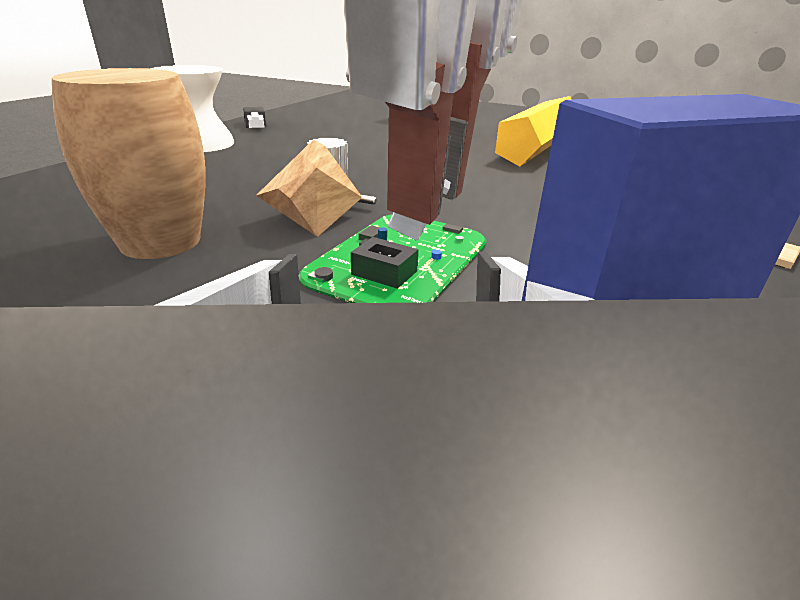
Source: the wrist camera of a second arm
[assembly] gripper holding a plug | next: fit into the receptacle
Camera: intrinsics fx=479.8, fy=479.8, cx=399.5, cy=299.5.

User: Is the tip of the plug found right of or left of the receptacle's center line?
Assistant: Right
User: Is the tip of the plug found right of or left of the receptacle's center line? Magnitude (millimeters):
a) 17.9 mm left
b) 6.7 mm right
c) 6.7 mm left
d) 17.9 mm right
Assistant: b
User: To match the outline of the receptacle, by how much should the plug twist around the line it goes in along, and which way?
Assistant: Clockwise, 20°.
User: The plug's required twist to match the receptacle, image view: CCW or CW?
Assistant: CW
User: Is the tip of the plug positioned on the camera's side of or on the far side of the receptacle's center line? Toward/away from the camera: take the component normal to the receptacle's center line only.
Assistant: Camera's side
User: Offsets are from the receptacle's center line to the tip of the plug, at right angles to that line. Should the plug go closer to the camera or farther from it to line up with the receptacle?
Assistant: Farther
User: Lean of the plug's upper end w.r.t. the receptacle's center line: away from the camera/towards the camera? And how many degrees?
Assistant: 8 degrees towards
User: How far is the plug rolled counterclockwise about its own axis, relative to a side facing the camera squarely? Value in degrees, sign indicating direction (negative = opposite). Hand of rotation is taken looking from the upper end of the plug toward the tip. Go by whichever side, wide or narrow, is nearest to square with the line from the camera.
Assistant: +4
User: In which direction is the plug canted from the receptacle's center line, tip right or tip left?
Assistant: Left
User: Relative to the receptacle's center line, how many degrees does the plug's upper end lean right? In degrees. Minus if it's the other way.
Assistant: +22
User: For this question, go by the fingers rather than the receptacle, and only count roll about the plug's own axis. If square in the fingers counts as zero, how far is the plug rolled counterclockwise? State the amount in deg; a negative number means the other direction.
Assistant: +16
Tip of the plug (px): (404, 229)
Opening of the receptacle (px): (384, 250)
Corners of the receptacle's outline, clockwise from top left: (366, 250), (376, 243), (402, 250), (393, 257)
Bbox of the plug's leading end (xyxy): [387, 218, 420, 241]
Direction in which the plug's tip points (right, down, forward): [-0.40, 0.70, 0.59]
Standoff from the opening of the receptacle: 14.3 mm
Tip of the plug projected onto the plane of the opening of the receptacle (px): (402, 266)
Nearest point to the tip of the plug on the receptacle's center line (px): (385, 215)
